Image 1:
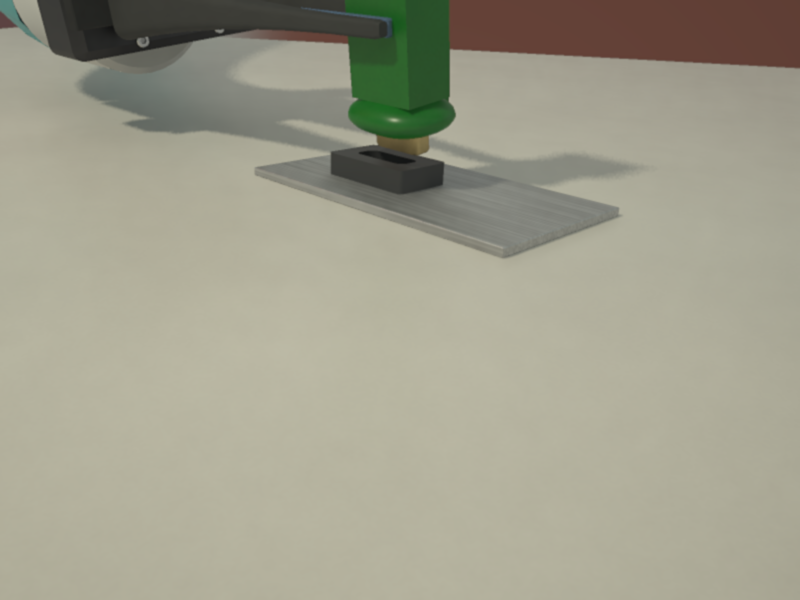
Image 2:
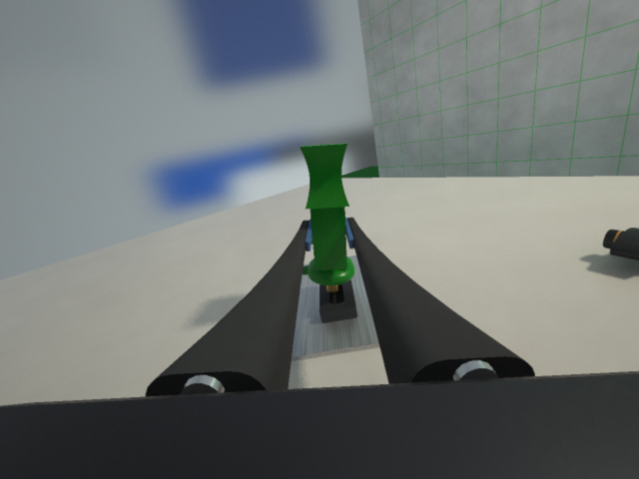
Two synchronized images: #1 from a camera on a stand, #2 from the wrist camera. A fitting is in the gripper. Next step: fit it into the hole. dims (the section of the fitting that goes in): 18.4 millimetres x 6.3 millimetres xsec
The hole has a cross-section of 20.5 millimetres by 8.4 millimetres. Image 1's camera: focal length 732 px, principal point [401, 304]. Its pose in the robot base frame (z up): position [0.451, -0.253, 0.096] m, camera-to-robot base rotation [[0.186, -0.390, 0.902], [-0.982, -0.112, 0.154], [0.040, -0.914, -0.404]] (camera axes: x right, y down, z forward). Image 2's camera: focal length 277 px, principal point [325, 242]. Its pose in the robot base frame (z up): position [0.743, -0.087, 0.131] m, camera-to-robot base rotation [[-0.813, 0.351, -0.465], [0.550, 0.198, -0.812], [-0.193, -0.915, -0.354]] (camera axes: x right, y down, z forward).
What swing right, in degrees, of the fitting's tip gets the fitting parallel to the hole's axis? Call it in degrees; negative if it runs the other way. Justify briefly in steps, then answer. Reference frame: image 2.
Tip at [332, 284]
50 mm back along its center line: [327, 201]
If it were straight, that would be at [314, 203]
The difference has a component of 12.6 px right
At about 1.89 px/mm, that's 12.6 / 1.89 = 6.7 mm
Its upper end leans asin(6.7 / 50) = 8° that way, so its tip points left
Final answer: 8
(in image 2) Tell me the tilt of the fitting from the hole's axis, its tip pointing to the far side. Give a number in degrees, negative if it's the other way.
-1
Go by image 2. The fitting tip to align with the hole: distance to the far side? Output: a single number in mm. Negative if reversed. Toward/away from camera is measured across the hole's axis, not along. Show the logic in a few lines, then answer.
Image 2: tip at [332, 284], hole at [336, 293]
Image 1: tip at [402, 147], hole at [386, 156]
Let g be the gap along the axis, d the offset away from image 2's camera, and s the offset to the right in image 2
s ≈ -1.3 mm
In image 2 it looks 5.6 mm out along the axis: 0.85 g + 0.52 d = 5.6
In image 1 it looks 4.8 mm across the axis (right is positive): 0.75 d - 0.66 s = 4.8
Solving: g = 3.4 mm, d = 5.3 mm
Final answer: -5.3
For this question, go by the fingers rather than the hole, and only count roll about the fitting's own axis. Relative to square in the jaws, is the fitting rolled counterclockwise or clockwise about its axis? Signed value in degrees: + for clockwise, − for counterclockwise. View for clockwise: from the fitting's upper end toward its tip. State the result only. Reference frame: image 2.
0
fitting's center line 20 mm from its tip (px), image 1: [399, 81]
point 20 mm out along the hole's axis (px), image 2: [329, 263]
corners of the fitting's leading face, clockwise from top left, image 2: [326, 278], [336, 277], [337, 291], [327, 292]
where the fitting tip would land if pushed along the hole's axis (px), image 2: [333, 289]
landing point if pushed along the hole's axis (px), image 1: [402, 159]
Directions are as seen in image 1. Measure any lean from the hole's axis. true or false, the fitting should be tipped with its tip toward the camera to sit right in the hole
true
